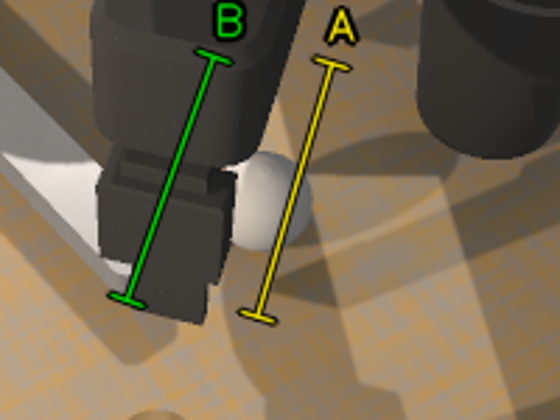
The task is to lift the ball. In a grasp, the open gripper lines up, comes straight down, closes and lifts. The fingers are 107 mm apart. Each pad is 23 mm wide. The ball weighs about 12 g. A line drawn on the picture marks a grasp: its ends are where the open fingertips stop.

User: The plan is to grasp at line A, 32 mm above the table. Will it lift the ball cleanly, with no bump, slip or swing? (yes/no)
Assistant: no
